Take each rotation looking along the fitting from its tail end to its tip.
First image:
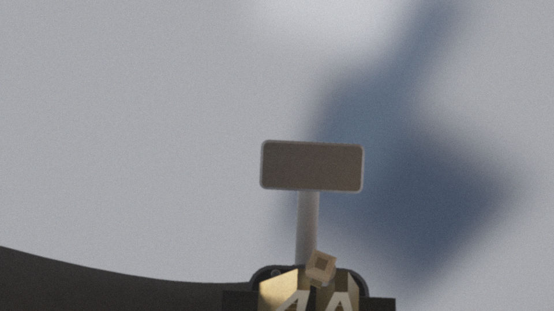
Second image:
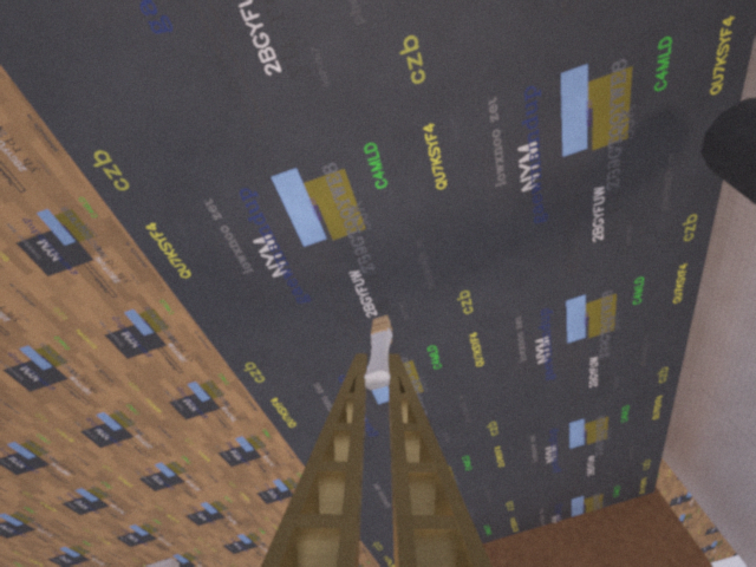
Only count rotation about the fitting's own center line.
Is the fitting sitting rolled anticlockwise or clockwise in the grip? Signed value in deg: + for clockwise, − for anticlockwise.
-19

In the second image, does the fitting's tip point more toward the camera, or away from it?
Away
